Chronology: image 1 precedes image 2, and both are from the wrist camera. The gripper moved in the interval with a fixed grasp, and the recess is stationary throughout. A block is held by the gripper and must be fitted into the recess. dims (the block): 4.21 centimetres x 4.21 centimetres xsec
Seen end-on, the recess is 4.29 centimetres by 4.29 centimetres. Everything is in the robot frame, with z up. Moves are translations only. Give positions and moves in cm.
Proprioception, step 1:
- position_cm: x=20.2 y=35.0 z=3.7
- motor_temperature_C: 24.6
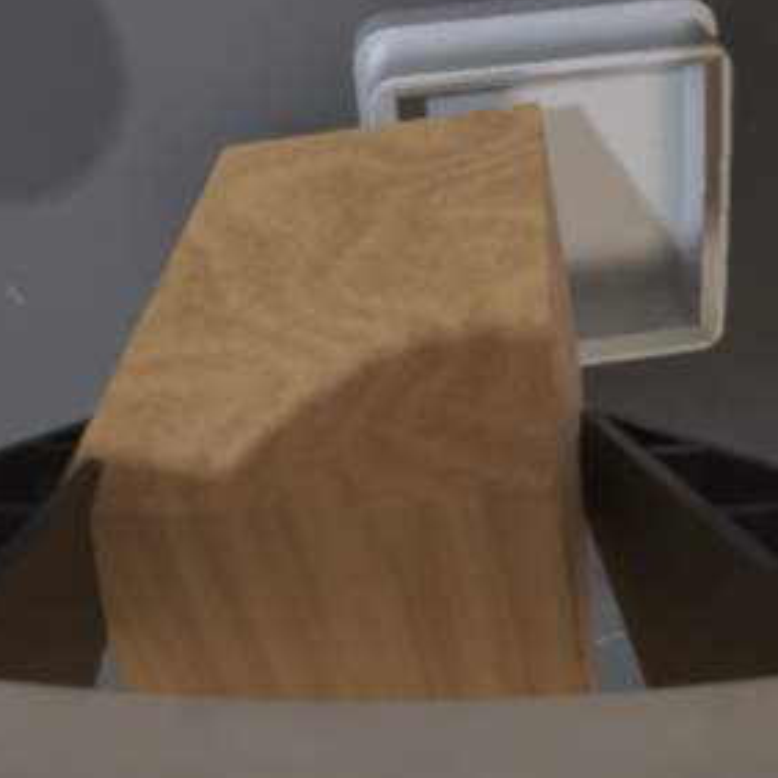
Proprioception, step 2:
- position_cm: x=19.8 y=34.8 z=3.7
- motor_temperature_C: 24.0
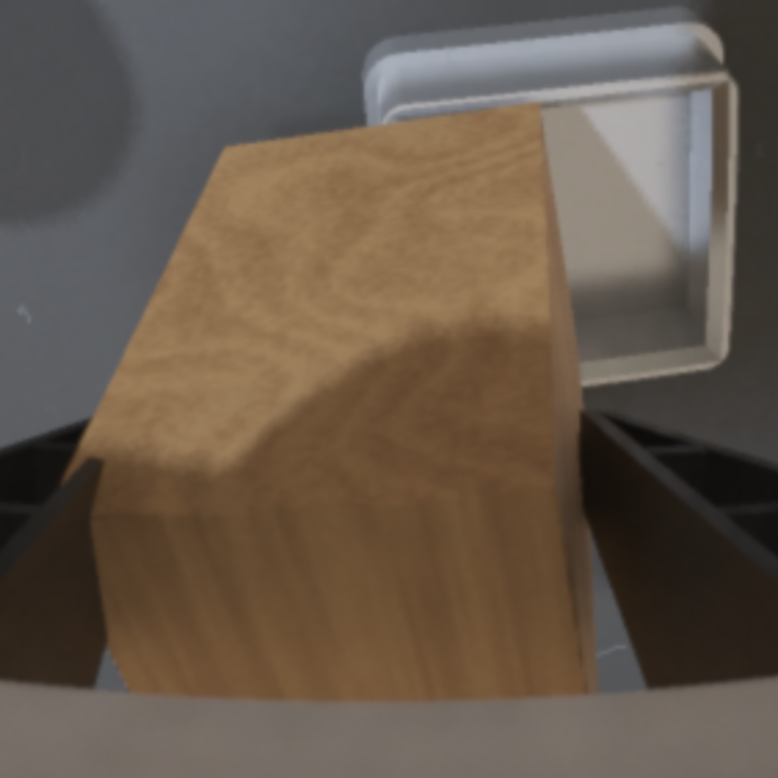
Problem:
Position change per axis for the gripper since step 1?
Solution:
x=-0.4 y=-0.2 z=0.0
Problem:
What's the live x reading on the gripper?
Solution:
19.8
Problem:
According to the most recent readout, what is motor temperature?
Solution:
24.0 C
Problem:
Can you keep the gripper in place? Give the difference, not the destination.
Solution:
x=0.0 y=0.0 z=0.0
